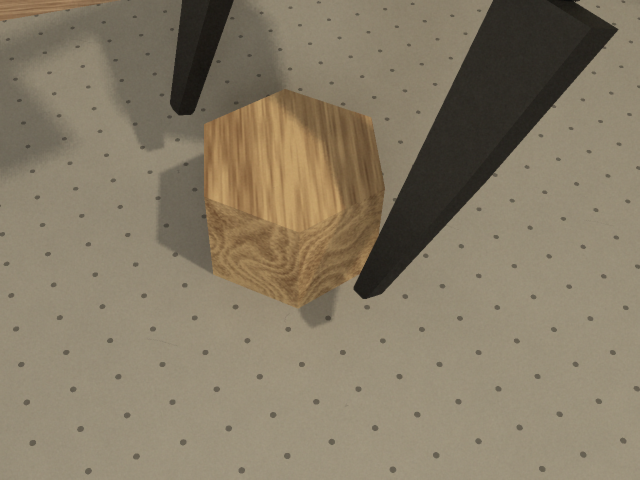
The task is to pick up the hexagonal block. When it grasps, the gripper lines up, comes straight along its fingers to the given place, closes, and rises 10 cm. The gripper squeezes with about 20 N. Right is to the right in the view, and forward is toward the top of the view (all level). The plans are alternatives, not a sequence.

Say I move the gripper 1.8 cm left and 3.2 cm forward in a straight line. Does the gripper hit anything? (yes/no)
yes

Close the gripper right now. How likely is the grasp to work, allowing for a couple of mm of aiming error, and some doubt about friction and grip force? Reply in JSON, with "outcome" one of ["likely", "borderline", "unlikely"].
{"outcome": "likely"}

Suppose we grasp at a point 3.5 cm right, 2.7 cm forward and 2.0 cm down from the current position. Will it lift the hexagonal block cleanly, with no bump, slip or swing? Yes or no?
No

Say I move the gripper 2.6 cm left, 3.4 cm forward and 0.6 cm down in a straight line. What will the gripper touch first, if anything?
The hexagonal block

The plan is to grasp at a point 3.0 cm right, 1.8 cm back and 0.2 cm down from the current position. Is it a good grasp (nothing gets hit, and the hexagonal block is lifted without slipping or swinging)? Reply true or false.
false

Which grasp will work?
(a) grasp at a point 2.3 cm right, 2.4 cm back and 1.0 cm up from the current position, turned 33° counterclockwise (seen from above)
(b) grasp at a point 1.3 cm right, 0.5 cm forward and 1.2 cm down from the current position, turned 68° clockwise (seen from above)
(b)
